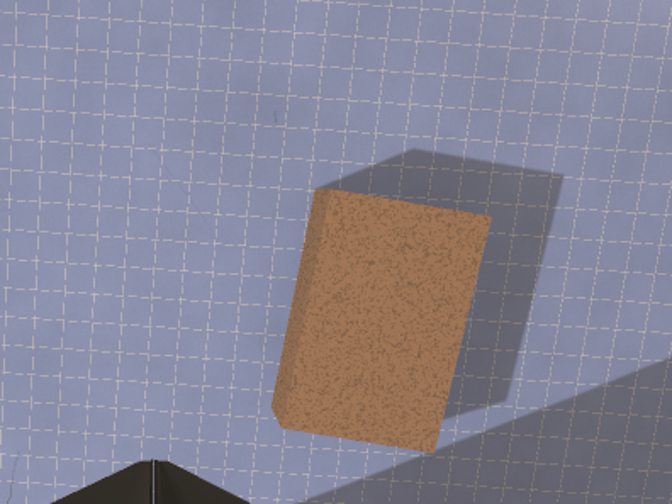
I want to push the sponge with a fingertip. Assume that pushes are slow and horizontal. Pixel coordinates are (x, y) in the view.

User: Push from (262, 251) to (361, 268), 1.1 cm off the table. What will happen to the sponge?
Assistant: It slides, and turns clockwise by about 20° (seen from above).
